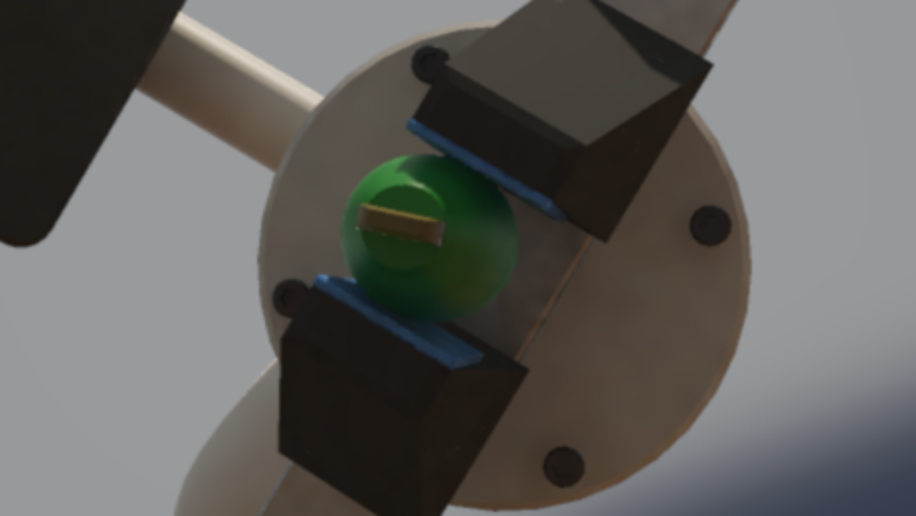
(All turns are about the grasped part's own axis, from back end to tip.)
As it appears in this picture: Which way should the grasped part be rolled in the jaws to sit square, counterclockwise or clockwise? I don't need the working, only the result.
Clockwise
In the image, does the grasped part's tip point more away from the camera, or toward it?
Toward
